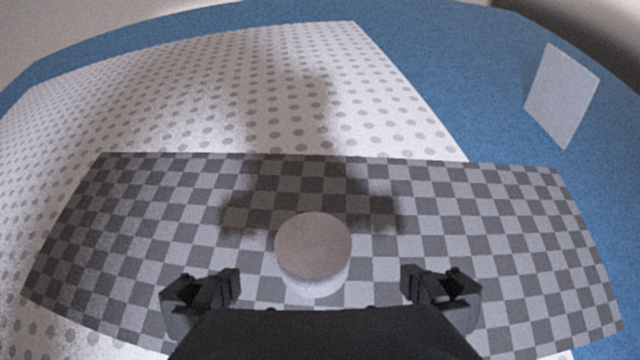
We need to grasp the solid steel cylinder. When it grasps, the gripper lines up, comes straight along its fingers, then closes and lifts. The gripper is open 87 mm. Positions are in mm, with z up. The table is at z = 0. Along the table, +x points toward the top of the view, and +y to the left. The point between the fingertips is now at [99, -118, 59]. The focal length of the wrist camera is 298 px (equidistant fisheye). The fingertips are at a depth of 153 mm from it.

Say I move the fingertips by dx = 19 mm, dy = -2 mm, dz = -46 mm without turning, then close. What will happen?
It slips out as the fingers close.

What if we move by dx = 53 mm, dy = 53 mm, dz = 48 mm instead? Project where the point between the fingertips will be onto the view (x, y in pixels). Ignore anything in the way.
[221, 149]

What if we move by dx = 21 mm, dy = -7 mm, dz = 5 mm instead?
[332, 243]

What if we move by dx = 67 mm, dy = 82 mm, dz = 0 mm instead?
[204, 189]

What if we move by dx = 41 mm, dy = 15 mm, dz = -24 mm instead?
[298, 241]
